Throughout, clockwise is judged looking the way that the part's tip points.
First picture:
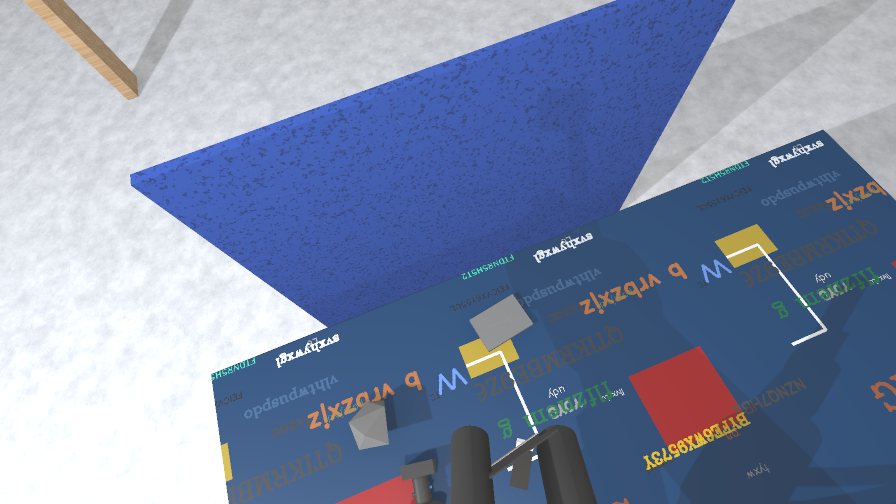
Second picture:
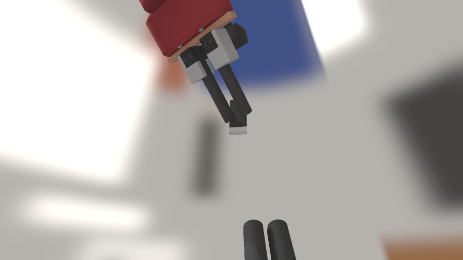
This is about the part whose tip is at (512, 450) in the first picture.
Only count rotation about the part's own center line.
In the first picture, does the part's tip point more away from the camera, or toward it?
away

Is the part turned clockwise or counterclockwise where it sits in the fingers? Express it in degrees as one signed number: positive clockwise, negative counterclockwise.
-31

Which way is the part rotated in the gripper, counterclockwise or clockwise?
counterclockwise
